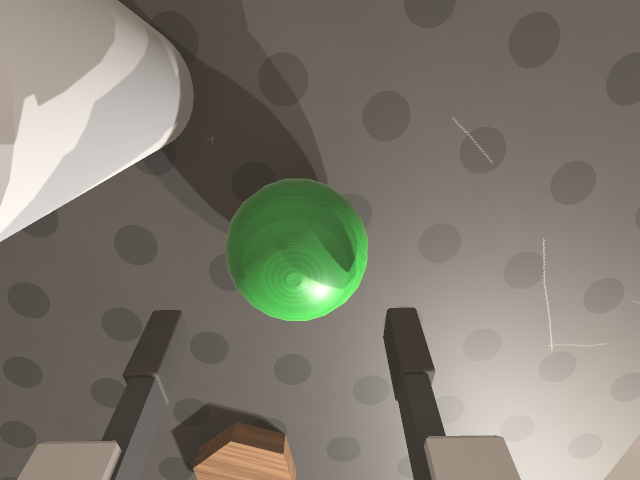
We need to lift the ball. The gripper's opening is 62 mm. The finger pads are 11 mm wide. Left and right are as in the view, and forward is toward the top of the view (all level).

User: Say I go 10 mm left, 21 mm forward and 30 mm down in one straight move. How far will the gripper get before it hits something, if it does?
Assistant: About 23 mm
